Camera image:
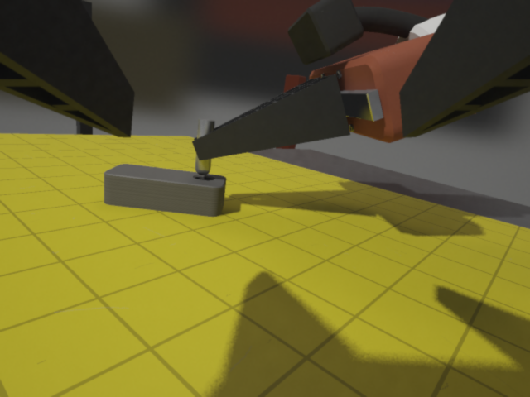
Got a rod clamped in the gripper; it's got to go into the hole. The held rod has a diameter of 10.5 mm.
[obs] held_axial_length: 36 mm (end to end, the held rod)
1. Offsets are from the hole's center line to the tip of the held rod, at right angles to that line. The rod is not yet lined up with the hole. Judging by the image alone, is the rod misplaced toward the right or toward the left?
Toward the left

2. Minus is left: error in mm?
-1.4 mm
